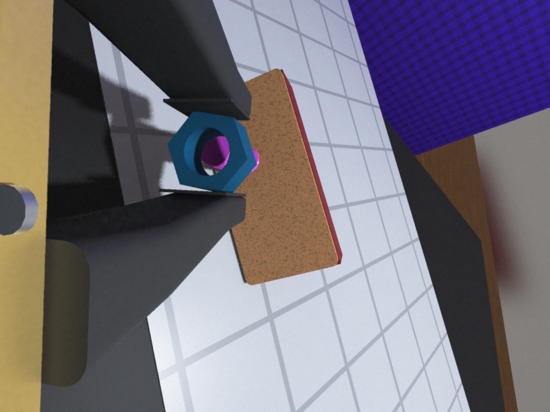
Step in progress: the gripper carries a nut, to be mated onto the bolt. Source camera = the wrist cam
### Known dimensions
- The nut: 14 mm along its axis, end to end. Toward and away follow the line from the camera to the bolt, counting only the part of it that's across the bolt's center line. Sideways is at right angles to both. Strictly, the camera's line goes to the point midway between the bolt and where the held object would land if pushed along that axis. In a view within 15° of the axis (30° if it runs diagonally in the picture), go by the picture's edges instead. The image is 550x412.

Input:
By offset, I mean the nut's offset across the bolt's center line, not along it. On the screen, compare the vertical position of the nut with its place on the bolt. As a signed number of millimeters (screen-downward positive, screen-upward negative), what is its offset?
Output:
+2.6 mm
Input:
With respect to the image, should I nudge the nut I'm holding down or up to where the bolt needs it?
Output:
up
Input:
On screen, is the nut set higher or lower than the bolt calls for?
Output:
lower
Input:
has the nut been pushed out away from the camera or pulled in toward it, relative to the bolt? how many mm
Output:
pulled in toward the camera, 8.3 mm
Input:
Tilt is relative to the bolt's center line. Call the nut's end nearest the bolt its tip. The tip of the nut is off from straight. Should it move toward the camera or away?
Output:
toward
